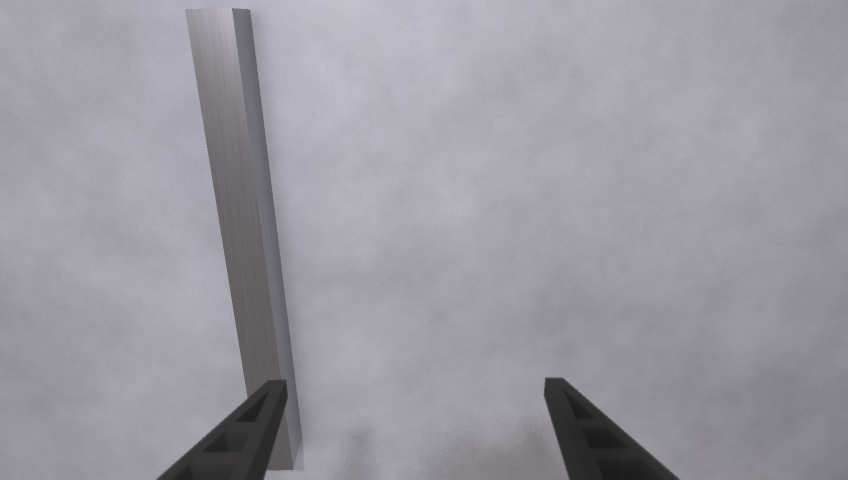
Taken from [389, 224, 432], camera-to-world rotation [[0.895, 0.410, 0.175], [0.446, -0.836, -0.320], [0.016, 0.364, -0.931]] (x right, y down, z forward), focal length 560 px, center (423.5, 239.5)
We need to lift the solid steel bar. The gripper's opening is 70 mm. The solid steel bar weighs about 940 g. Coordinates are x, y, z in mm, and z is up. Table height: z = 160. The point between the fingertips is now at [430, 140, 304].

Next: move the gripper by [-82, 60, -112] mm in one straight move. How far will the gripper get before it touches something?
All the way

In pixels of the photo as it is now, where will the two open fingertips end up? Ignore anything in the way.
[209, 26] and [385, 27]

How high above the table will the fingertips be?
32 mm

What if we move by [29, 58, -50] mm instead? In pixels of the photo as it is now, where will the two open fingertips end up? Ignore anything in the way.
[465, 195] and [675, 194]

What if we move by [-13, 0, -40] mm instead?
[276, 301] and [486, 300]

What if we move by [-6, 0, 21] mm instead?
[243, 435] and [542, 432]

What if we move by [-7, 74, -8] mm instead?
[381, 126] and [670, 126]
